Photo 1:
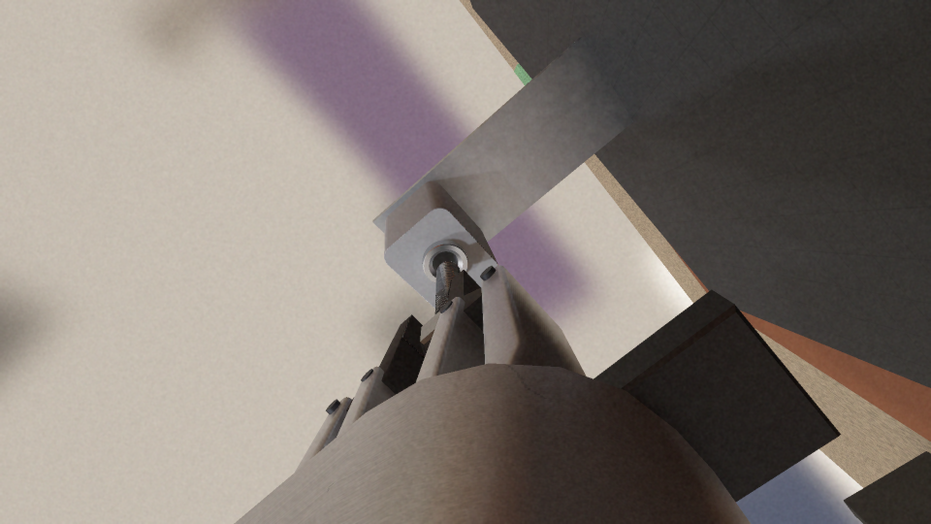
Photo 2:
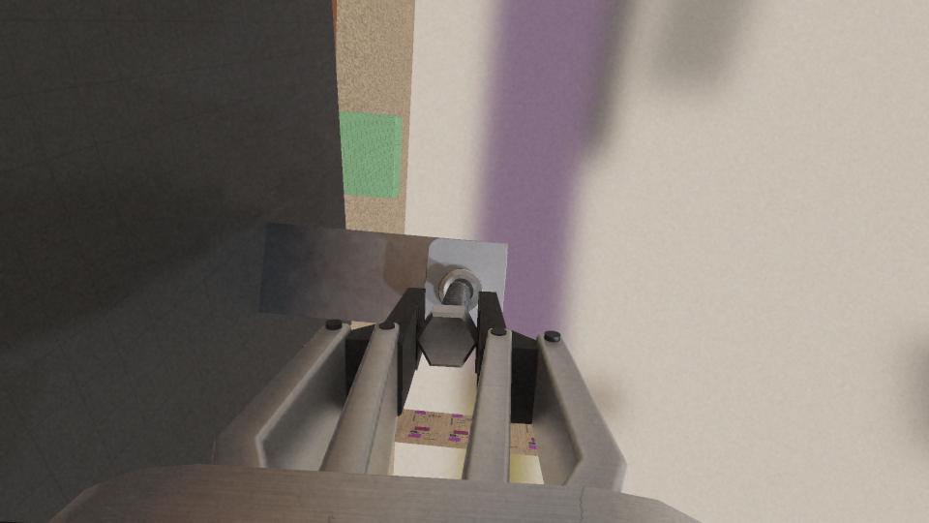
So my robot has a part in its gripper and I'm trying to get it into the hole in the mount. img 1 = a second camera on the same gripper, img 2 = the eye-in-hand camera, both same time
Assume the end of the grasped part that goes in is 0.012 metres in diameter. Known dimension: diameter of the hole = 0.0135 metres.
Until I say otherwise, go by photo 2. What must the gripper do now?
Swing the part's rear end 9° toward the top of the picture, pivoting on its leading end. Shift the part 0.7 mm right. Then guide it straight in.
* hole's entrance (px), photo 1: [445, 265]
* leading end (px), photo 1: [448, 272]
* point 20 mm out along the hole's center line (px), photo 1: [450, 283]
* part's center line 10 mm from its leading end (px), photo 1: [448, 279]
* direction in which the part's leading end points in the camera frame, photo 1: [-0.05, -0.33, 0.94]
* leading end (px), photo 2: [458, 293]
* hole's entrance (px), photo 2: [460, 291]
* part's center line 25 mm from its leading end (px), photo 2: [455, 305]
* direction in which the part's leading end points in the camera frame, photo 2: [0.03, -0.14, 0.99]
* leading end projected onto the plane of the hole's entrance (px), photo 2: [459, 292]
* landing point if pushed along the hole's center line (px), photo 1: [446, 263]

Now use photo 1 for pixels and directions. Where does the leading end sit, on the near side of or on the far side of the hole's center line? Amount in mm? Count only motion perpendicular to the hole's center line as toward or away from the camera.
0.8 mm to the near side
